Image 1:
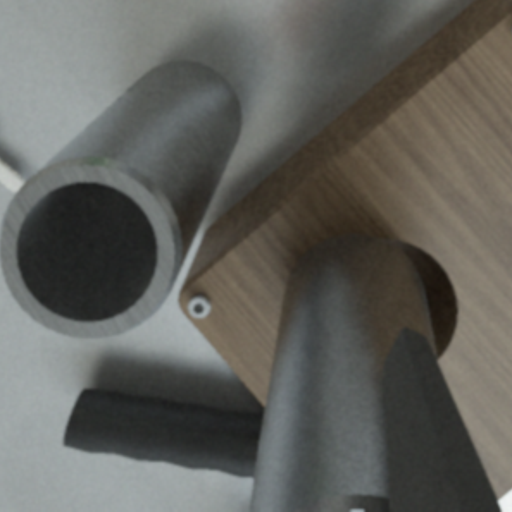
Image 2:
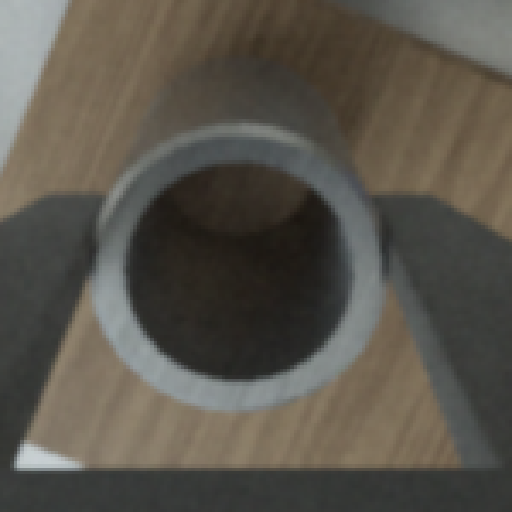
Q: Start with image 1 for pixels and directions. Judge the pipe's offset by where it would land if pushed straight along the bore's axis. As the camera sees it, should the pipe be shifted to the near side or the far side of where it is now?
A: the far side

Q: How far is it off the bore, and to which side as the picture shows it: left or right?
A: 7 mm to the left

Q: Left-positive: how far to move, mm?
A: -7 mm

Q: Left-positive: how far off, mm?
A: 7 mm
